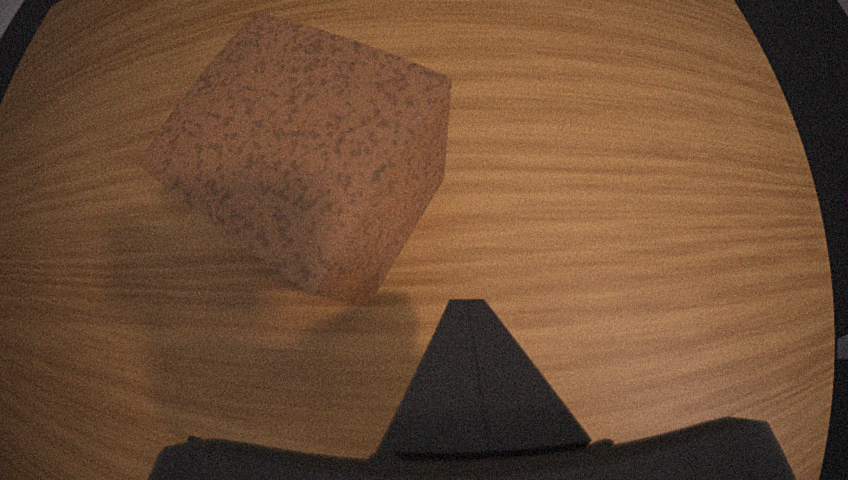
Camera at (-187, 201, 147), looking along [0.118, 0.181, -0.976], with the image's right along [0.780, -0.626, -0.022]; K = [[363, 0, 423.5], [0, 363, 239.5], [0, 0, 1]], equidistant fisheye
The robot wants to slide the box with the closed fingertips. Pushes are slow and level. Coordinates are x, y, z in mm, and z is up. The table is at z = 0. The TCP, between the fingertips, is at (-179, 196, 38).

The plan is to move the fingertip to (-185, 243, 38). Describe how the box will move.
It slides along with almost no turn.

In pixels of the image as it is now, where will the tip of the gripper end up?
(356, 211)

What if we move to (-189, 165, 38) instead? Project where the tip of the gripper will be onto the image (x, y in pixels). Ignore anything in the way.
(500, 411)

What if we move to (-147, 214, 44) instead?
(508, 200)

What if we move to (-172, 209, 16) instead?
(451, 276)
